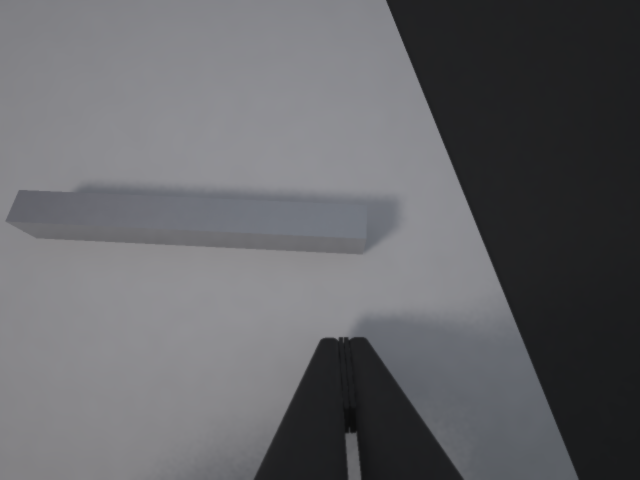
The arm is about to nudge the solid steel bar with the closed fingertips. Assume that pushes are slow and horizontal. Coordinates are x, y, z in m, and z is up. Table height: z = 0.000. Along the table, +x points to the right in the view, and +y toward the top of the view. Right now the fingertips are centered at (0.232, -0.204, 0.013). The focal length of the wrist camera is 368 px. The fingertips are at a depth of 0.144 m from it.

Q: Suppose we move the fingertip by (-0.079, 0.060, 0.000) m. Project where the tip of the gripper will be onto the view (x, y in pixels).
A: (166, 212)

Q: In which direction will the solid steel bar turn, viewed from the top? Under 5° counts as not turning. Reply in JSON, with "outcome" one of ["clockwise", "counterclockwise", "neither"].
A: {"outcome": "neither"}
